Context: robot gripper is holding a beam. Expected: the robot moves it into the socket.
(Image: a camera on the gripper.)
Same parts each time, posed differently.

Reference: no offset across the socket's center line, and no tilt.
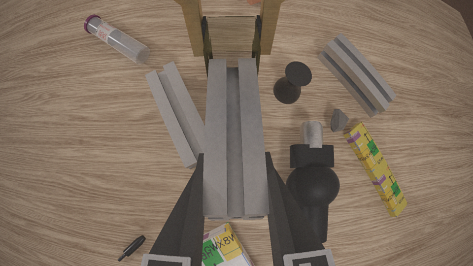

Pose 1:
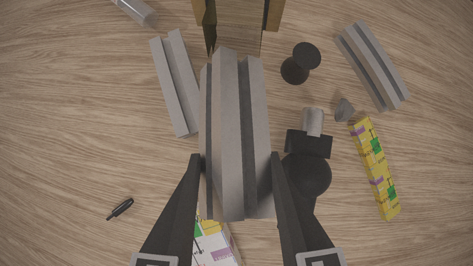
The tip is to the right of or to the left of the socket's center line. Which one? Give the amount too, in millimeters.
Right, 0.8 mm

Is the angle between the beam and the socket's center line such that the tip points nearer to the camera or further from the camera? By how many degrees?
0°

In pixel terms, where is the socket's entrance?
(232, 43)

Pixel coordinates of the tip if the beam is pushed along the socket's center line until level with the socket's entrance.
(232, 49)

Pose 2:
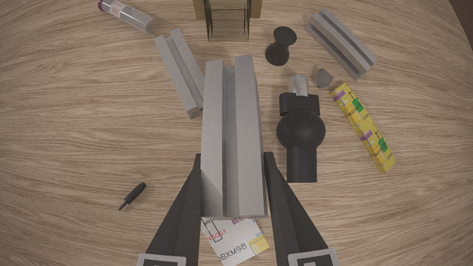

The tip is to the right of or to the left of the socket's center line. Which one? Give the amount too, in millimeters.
Right, 3.7 mm

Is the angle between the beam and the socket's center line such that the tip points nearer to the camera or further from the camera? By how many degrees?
Nearer, 1°

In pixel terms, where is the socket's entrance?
(227, 25)

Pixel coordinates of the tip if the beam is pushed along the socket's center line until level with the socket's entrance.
(232, 24)

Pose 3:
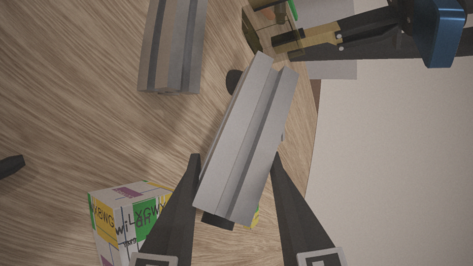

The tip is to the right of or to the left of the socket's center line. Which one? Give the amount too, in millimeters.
Left, 7.1 mm

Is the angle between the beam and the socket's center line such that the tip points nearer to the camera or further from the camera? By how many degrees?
Nearer, 3°

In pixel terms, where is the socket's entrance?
(275, 43)

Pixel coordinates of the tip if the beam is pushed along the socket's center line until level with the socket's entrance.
(266, 47)

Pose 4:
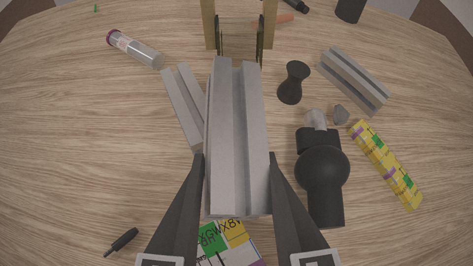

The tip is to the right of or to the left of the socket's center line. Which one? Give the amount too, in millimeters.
Left, 6.8 mm

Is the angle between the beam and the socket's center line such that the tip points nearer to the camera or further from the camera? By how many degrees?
Nearer, 17°

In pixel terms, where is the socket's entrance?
(240, 52)

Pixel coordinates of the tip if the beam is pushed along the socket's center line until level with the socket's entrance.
(231, 53)

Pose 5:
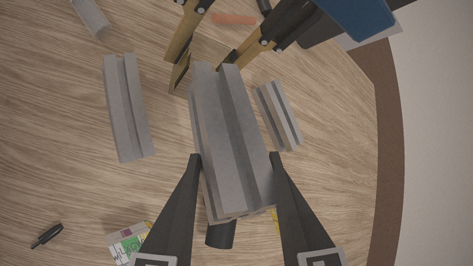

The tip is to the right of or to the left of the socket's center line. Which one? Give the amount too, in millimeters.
Right, 8.6 mm

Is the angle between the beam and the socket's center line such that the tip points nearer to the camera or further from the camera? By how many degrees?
Further, 5°

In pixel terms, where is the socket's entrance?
(198, 88)

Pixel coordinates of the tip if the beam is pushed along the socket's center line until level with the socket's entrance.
(210, 73)

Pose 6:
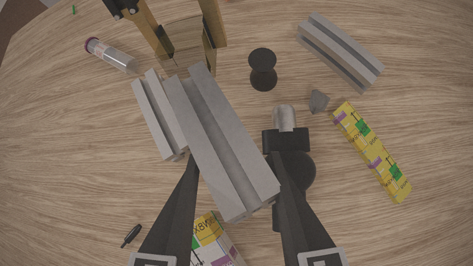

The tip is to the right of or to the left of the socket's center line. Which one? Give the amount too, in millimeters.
Right, 4.2 mm

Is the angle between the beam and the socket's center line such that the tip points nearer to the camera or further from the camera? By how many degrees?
Further, 10°

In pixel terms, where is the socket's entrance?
(186, 66)

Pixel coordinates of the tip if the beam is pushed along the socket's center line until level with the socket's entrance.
(192, 62)
